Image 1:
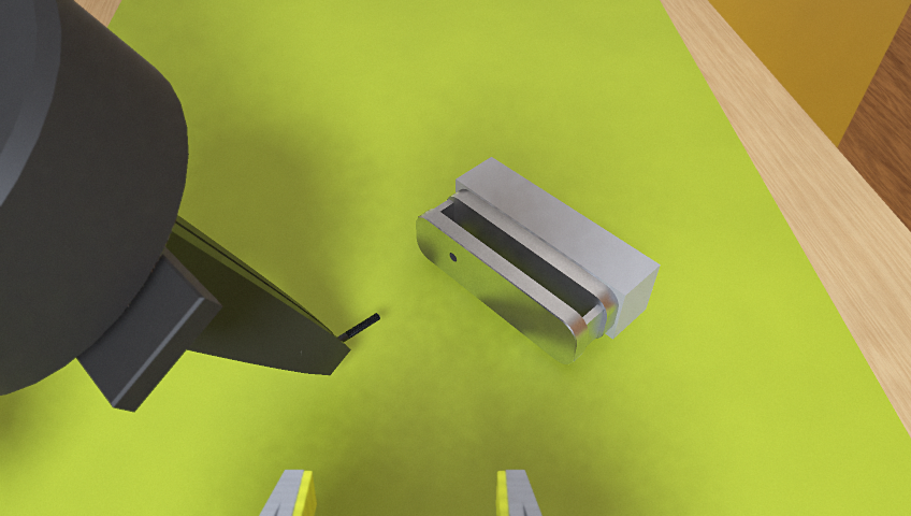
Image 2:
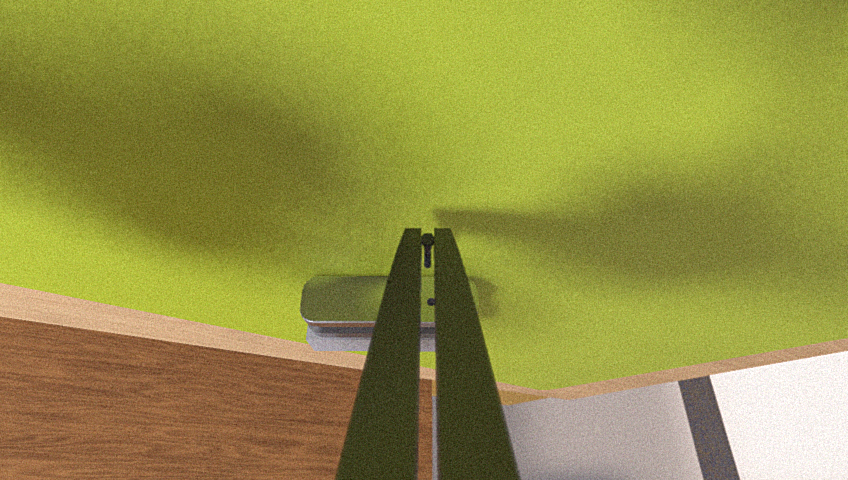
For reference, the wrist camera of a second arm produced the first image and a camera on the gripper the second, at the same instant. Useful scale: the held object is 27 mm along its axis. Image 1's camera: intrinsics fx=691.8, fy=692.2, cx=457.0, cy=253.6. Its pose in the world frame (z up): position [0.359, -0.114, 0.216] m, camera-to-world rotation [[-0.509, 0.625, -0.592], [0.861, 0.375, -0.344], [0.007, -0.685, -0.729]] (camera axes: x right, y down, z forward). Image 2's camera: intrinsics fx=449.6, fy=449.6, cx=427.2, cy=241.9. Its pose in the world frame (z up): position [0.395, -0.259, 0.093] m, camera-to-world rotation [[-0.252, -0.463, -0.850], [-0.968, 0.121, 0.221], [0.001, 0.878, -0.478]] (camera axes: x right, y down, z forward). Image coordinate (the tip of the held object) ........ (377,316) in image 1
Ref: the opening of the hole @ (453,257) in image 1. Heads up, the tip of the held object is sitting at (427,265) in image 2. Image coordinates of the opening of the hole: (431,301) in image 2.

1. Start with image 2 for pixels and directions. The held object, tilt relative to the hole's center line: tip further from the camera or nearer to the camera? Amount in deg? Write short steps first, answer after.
Tip at (427,265)
20 mm back along its center line: (427,246)
If it were straight, that would be at (428,240)
The difference has a component of 5.4 px nearer to the camera
At about 2.45 px/mm, that's 5.4 / 2.45 = 2.2 mm
Its tail end leans asin(2.2 / 20) = 6° that way, so its tip points further from the camera
Answer: 6 degrees further
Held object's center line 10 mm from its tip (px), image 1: (356,329)
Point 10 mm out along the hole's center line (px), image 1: (434,270)
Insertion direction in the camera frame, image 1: [0.72, -0.50, 0.48]
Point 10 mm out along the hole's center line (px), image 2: (431,293)
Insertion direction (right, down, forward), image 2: [-0.02, 0.48, 0.88]
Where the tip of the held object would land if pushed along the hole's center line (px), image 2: (426,301)
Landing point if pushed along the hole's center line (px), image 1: (457,260)
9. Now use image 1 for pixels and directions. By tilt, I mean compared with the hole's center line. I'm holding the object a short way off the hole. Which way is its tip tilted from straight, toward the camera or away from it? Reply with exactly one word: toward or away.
away
